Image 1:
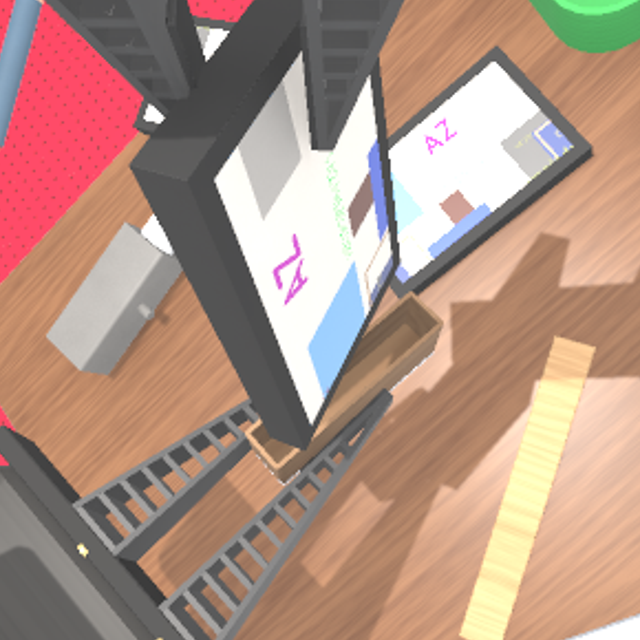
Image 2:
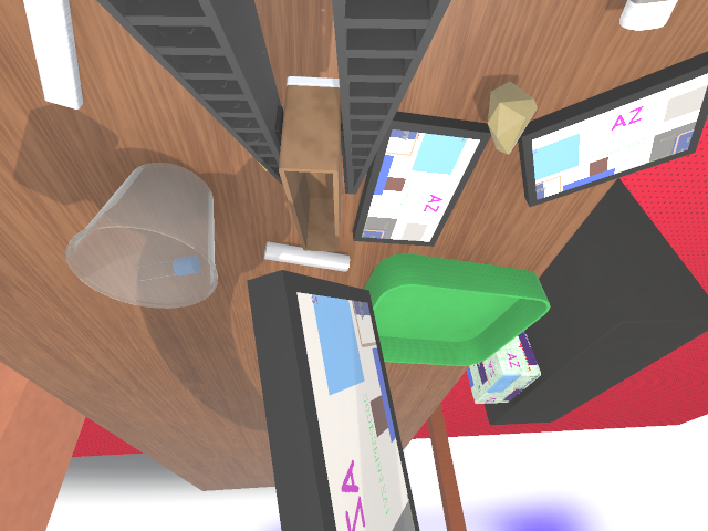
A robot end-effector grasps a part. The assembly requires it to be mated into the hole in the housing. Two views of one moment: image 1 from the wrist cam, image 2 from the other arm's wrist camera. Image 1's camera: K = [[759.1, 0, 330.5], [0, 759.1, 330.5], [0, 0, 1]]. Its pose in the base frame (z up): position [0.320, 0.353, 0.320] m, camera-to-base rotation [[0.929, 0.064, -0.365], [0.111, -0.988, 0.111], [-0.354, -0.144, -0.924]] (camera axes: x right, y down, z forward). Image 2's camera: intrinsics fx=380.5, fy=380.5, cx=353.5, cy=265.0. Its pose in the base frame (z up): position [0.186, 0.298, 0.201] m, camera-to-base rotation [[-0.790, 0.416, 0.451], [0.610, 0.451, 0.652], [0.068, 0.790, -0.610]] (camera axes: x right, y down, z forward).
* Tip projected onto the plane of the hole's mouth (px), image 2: (325, 221)
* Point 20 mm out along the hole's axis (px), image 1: (347, 354)

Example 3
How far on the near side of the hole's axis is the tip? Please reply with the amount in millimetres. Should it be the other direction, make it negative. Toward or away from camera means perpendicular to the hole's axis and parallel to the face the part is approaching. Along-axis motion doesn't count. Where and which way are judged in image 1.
-2.1

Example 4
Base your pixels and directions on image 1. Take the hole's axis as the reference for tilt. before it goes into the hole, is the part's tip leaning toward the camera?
yes

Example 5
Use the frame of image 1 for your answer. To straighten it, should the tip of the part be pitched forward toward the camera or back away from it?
The tip should be pitched back away from the camera.

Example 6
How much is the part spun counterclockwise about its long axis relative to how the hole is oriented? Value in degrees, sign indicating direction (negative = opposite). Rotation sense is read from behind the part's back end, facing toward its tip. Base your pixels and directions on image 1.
24

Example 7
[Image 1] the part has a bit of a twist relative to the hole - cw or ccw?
ccw
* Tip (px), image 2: (321, 286)

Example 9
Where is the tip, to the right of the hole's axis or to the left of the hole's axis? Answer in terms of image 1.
Left
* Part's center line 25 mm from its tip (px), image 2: (336, 368)
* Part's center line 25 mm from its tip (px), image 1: (325, 291)
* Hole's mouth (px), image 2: (316, 220)
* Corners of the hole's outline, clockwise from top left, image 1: (249, 433), (410, 295), (438, 323), (277, 464)
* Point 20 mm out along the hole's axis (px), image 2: (312, 280)
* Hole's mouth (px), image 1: (346, 376)

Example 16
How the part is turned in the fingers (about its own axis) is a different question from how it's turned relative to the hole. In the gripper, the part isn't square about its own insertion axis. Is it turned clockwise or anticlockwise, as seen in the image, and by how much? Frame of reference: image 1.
clockwise, 24°
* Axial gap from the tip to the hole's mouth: 21.7 mm
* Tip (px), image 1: (339, 344)
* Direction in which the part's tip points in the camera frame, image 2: [-0.20, -0.96, 0.22]
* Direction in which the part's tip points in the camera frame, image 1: [0.14, 0.52, 0.84]

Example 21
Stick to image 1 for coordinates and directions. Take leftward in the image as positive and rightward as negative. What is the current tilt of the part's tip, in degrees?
-7°
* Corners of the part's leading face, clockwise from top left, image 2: (246, 280), (282, 269), (369, 290), (345, 296)
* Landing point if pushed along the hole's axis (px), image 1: (339, 369)
